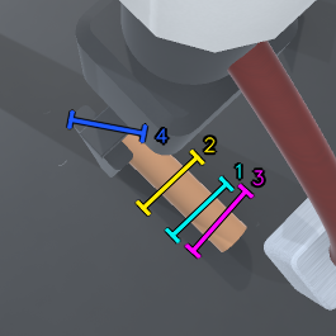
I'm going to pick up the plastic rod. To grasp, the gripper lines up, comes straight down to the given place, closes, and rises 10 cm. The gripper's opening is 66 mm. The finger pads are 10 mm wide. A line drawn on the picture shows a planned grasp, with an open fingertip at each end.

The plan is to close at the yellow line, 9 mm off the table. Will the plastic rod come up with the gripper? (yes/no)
yes
